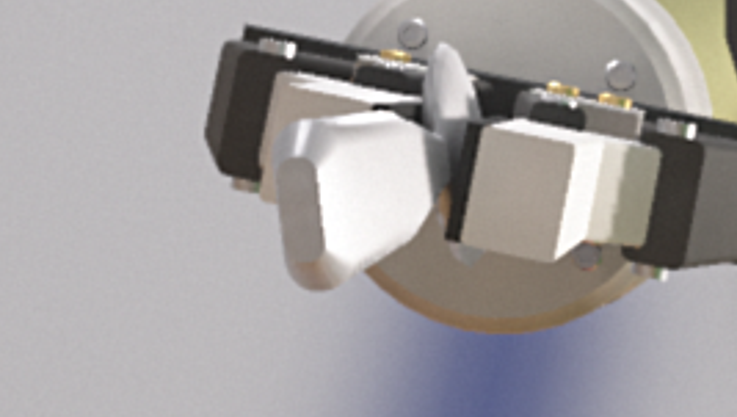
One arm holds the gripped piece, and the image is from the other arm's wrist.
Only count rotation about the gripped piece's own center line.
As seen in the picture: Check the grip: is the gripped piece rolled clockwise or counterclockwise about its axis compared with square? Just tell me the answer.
counterclockwise
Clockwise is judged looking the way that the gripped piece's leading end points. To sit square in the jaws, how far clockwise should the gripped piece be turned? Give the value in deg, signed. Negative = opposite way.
-19
